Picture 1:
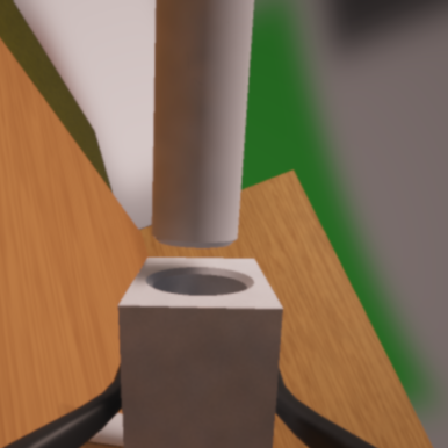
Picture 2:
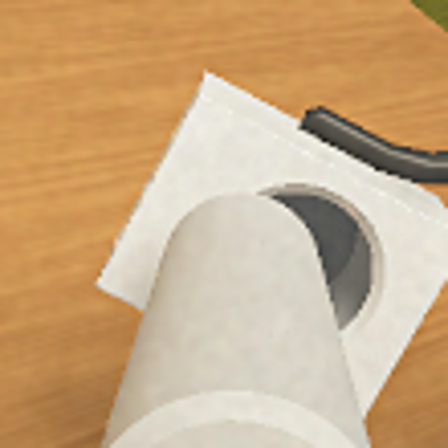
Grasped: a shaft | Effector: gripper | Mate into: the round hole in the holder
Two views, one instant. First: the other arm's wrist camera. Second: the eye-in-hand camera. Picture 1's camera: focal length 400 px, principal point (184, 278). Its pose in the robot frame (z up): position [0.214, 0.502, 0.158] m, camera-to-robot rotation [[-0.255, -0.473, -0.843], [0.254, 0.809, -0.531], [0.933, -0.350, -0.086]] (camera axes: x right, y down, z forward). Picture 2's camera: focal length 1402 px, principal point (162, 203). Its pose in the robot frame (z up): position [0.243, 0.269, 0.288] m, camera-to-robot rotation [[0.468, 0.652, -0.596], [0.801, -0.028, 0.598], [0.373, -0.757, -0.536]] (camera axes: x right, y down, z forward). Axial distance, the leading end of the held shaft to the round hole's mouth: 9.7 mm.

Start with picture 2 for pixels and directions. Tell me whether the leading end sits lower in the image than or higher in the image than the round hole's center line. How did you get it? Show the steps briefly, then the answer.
Leading end at (240, 268), round hole at (294, 272)
Gap along the axis ≈ 9.7 mm
Pushed straight in, it lands at (240, 255)
Its miss has a component of 15.7 px up in the image
Scale that way ≈ 5.41 px/mm
Offset = 15.7 / 5.41 = 2.9 mm
Answer: Higher
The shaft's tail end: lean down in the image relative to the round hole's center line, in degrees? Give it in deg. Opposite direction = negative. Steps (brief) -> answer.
Leading end at (240, 268)
50 mm back along its center line: (238, 338)
If it were straight, that would be at (239, 350)
The difference has a component of 12.2 px up in the image
At about 6.97 px/mm, that's 12.2 / 6.97 = 1.8 mm
Its tail end leans asin(1.8 / 50) = 2° that way, so its leading end points down in the image
Answer: -2
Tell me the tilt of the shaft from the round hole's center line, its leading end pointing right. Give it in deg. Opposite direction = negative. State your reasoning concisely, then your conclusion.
Leading end at (240, 268)
50 mm back along its center line: (238, 338)
If it were straight, that would be at (239, 350)
The difference has a component of 0.6 px left
At about 7.23 px/mm, that's 0.6 / 7.23 = 0.1 mm
Its tail end leans asin(0.1 / 50) = 0° that way
Answer: 0
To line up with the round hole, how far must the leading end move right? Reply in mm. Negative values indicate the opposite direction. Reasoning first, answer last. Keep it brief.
Leading end at (240, 268), round hole at (294, 272)
Gap along the axis ≈ 9.7 mm
Pushed straight in, it lands at (240, 255)
Its miss has a component of 54.3 px left
Scale that way ≈ 5.56 px/mm
Offset = 54.3 / 5.56 = 9.8 mm
Answer: 9.8
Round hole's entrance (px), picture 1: (199, 279)
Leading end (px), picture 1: (194, 241)
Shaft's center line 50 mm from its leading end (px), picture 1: (201, 69)
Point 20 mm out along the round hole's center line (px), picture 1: (200, 212)
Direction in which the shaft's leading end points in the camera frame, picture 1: [-0.04, 0.97, 0.25]
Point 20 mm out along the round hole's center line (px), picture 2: (299, 300)
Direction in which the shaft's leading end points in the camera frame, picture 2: [0.06, -0.15, 0.99]
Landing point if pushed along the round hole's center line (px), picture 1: (193, 271)
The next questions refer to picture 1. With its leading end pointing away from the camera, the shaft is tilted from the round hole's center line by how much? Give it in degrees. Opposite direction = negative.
-1
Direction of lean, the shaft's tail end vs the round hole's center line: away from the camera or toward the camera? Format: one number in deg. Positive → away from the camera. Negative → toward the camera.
1
